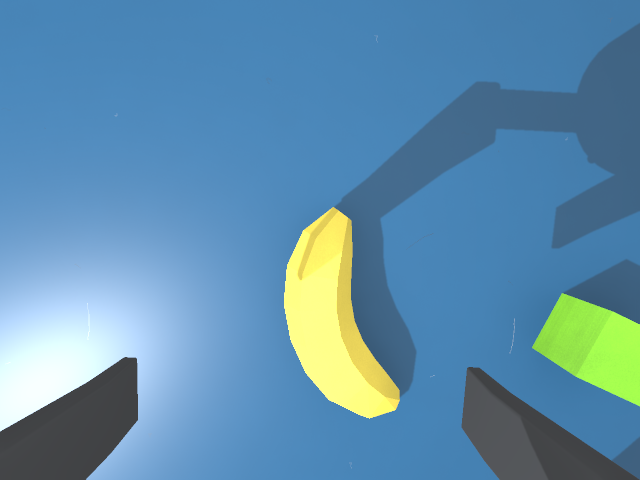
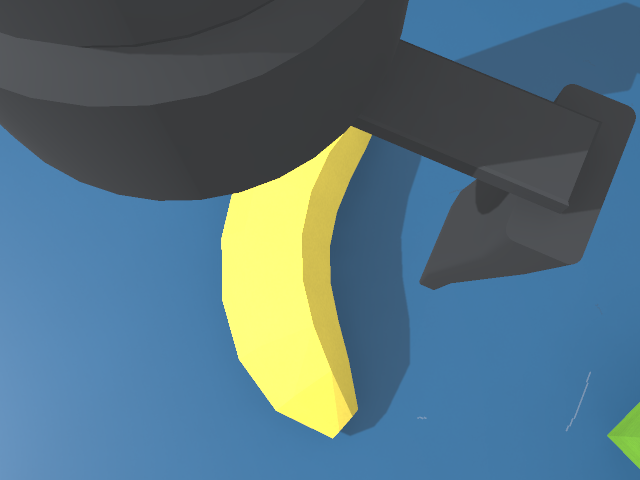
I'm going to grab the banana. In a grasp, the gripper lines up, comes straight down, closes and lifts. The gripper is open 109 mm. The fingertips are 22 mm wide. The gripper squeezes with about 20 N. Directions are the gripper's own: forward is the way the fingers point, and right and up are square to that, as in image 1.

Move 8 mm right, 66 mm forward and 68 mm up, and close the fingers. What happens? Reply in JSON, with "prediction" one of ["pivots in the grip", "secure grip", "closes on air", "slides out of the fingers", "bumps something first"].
{"prediction": "closes on air"}
